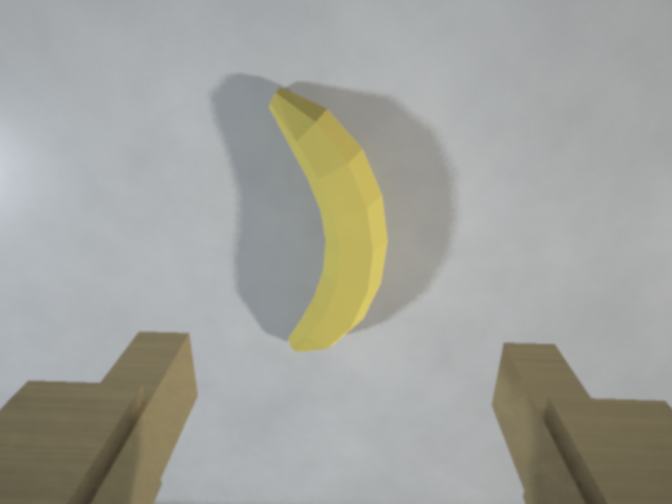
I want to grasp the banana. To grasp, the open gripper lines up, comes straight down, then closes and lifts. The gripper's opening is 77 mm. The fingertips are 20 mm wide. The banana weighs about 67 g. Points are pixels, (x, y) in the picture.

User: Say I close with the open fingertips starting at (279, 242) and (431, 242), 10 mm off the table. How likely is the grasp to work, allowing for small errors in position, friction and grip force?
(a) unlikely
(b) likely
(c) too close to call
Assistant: b
